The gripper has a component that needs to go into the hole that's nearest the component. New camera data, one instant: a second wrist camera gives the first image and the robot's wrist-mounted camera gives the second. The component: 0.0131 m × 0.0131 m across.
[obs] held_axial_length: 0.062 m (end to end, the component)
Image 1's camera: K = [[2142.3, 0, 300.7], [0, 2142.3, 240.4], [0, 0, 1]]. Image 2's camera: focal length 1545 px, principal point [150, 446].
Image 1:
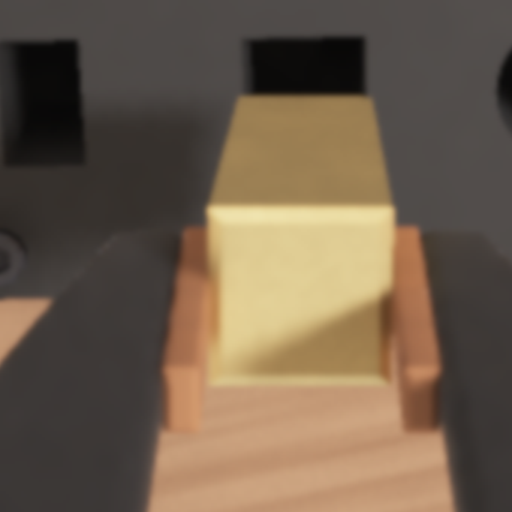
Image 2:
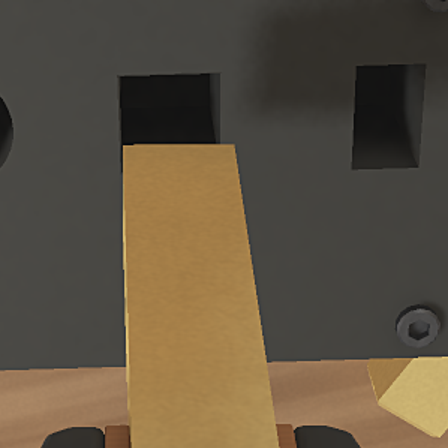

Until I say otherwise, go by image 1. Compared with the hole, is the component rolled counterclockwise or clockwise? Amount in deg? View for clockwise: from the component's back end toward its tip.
clockwise, 2°
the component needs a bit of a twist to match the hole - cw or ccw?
ccw
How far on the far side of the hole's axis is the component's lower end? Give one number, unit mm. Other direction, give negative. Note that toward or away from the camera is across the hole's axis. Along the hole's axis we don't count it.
0.1
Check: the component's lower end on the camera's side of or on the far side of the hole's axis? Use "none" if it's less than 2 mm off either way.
none
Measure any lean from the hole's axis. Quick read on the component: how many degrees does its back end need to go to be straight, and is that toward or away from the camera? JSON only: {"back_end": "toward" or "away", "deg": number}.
{"back_end": "away", "deg": 8}
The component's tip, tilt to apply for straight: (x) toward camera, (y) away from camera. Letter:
x
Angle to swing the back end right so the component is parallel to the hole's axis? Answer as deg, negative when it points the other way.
0
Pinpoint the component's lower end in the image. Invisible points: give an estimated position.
[305, 161]
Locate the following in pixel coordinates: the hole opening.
[304, 97]
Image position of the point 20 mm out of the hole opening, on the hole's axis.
[305, 148]
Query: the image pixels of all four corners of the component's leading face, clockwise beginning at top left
[248, 104], [362, 105], [361, 216], [248, 216]
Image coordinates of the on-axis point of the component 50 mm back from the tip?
[301, 264]
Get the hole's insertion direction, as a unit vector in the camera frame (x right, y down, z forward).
[0.00, -0.32, 0.95]
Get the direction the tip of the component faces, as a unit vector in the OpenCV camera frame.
[0.01, -0.20, 0.98]
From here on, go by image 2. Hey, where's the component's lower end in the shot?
[177, 190]
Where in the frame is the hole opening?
[170, 124]
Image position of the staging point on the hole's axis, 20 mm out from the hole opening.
[175, 178]
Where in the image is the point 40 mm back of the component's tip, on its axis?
[193, 386]
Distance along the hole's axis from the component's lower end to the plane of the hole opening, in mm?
24.1 mm
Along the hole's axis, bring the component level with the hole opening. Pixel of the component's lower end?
[170, 123]
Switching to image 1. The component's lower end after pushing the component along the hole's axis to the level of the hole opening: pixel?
[304, 98]
